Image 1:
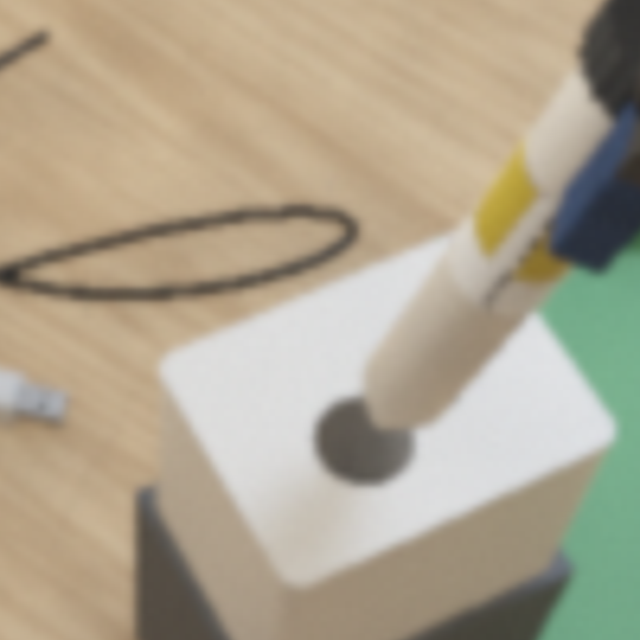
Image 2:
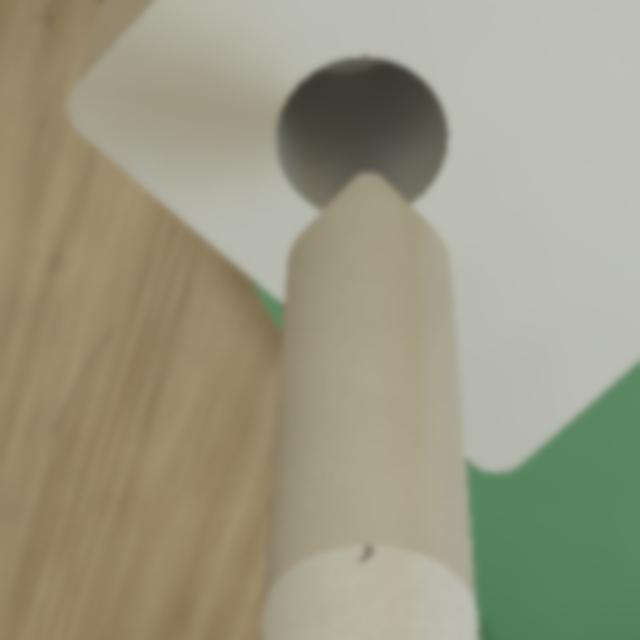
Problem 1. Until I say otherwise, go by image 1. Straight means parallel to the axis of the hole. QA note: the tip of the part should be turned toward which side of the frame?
Right
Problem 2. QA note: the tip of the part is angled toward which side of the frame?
Left
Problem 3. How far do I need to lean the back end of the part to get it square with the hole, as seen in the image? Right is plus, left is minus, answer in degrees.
-11°
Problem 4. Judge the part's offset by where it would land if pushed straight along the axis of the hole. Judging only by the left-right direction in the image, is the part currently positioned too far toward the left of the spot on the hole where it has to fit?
No
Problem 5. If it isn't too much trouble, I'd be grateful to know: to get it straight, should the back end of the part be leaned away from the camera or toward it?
Away
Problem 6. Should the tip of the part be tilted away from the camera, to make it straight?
No
